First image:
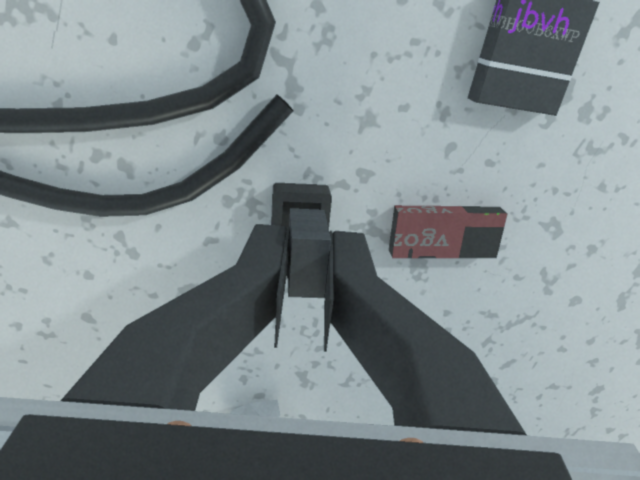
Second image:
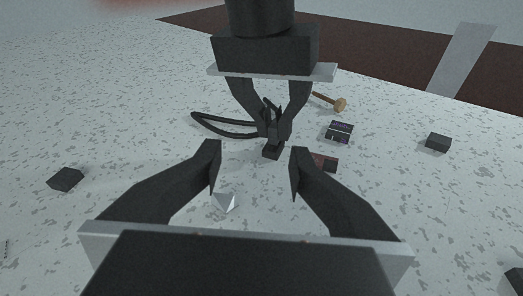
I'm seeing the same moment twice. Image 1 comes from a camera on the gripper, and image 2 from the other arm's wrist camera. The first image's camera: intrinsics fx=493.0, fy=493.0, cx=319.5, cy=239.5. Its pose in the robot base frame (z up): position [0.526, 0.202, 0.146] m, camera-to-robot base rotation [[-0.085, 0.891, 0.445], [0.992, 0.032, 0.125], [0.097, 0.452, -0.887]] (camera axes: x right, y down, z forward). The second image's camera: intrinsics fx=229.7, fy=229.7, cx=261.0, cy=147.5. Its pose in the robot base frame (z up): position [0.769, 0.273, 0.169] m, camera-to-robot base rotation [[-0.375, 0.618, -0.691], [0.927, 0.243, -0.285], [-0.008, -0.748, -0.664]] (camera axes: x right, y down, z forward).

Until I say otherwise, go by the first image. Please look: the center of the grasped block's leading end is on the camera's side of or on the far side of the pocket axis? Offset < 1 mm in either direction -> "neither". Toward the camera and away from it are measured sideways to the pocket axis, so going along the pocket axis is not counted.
camera's side
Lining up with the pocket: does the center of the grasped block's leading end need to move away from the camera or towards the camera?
away
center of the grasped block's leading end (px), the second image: x=275, y=139
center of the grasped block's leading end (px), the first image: x=305, y=236
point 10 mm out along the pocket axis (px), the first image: x=302, y=246
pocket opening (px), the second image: x=273, y=145
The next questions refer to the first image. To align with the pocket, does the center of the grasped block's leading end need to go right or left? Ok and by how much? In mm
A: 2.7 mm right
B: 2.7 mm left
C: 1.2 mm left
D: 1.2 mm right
C
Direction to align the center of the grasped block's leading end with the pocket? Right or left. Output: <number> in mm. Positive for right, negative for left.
-1.2
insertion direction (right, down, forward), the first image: [-0.10, -0.45, 0.89]
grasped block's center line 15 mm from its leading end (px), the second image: x=275, y=128
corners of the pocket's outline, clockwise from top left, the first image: x=282, y=201, x=321, y=203, x=316, y=259, x=279, y=258
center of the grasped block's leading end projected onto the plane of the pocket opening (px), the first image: x=303, y=226
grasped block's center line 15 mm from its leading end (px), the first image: x=307, y=259
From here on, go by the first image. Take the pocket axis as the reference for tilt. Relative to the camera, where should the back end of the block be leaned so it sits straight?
Away from the camera
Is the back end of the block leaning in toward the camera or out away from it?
toward
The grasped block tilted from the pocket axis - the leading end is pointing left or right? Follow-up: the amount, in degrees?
1° right
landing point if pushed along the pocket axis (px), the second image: x=274, y=144
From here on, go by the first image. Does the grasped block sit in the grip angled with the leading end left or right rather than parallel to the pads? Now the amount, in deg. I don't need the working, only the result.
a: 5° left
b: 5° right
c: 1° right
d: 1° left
a
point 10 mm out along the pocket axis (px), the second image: x=273, y=138
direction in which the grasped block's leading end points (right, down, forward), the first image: [-0.08, -0.43, 0.90]
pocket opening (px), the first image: x=300, y=231
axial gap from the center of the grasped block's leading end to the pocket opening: 7.1 mm
